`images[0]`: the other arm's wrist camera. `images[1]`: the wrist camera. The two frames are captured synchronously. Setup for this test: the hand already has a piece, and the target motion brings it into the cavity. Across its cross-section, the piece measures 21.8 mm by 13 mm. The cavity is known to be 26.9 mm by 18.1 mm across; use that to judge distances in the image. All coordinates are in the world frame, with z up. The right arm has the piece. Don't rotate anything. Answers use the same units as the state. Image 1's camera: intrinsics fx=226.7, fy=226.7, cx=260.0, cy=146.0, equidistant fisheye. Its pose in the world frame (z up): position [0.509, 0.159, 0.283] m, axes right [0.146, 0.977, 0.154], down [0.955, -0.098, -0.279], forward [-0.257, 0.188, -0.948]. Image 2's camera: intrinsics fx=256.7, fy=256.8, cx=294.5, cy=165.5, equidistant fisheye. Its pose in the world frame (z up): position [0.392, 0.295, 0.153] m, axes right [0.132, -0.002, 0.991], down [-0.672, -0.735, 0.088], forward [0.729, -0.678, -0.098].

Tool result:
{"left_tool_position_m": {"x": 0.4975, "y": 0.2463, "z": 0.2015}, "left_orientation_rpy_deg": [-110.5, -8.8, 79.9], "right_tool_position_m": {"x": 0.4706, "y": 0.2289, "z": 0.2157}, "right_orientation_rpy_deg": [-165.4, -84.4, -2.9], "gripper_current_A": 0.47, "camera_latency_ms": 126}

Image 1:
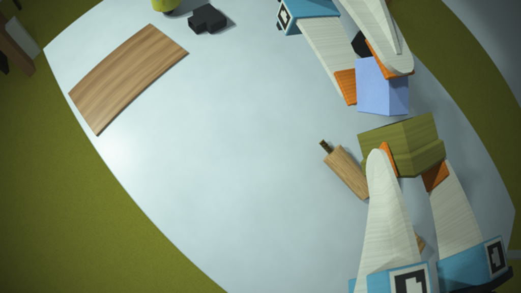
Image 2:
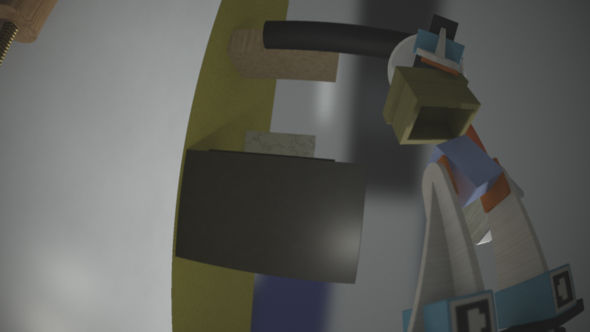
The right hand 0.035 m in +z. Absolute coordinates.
{"x": 0.4706, "y": 0.2289, "z": 0.2507}

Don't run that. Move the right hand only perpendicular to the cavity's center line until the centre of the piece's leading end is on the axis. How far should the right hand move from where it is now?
{"x": -0.0024, "y": 0.0095, "z": -0.0040}
